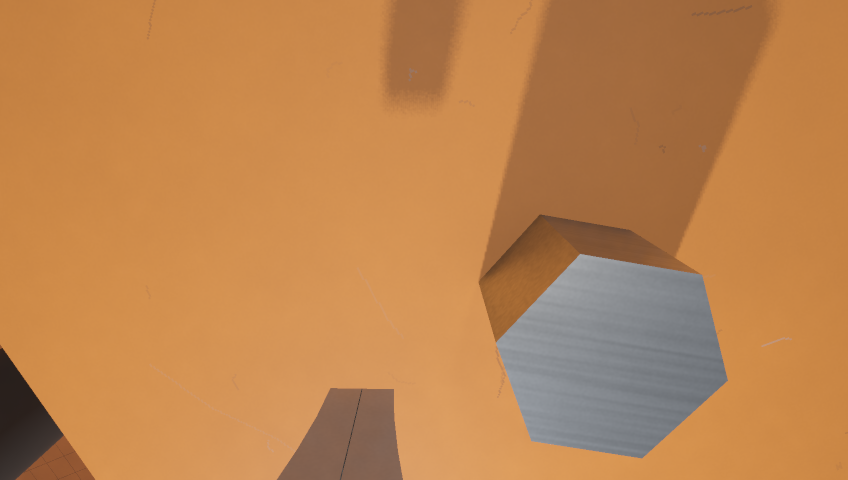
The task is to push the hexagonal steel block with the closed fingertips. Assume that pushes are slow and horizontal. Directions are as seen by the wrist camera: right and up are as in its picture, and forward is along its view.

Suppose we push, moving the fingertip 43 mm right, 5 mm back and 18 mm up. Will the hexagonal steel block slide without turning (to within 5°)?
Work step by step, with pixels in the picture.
The push goes from (362, 399) to (559, 324).
In the picture, it goes mostly right.
The center of mass is at (586, 324). Projected to the push's height, it's at (606, 352).
The push's line passes above the center of mass.
Pushing right, above the center of mass, turns it clockwise.
Answer: No

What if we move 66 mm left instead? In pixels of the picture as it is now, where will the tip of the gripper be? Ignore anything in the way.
(74, 399)

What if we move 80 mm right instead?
(715, 401)
